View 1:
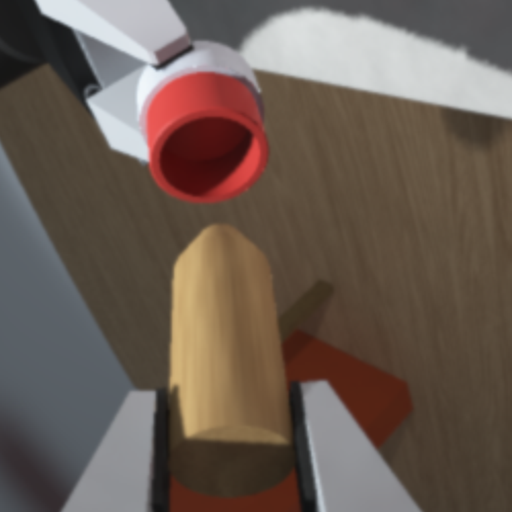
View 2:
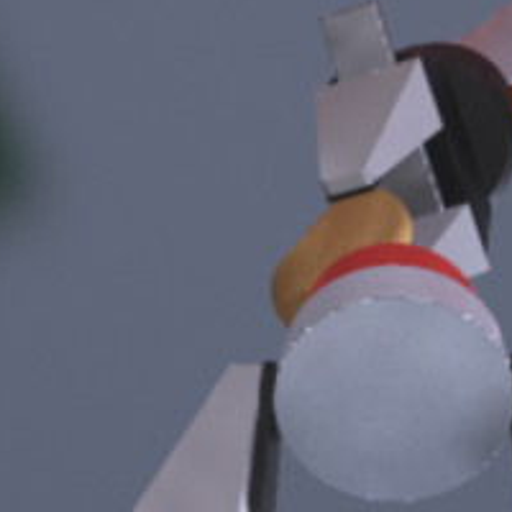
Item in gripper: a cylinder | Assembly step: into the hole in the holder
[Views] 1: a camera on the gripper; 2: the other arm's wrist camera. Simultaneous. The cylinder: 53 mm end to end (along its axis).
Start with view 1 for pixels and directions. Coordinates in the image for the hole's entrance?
(209, 158)
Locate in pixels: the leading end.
(220, 241)
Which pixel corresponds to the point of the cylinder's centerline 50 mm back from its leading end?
(231, 445)
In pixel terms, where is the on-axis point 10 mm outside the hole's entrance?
(216, 190)
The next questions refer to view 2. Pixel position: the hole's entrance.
(392, 322)
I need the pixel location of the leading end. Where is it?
(310, 316)
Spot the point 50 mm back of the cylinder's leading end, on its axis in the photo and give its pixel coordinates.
(365, 232)
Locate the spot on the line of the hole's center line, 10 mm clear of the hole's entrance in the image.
(391, 296)
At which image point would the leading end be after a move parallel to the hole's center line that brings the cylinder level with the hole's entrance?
(304, 346)
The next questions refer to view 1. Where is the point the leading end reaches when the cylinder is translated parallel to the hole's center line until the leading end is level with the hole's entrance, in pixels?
(213, 205)
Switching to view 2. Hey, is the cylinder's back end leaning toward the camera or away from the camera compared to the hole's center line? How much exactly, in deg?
away, 2°
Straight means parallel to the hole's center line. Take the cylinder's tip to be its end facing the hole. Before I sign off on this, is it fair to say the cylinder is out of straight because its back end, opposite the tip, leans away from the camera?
Yes
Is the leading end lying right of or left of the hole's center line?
left
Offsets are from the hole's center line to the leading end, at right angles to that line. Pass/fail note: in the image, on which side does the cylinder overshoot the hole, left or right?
Left
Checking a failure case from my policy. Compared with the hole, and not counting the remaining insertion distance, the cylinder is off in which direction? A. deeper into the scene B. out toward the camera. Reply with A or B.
A
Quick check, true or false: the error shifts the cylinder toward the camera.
False
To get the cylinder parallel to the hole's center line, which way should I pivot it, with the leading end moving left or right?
right
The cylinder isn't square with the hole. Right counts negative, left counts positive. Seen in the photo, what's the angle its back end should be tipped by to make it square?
9°
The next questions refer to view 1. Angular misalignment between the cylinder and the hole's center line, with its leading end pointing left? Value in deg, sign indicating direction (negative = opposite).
-4
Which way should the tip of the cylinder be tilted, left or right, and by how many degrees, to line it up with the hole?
Left, 4 degrees
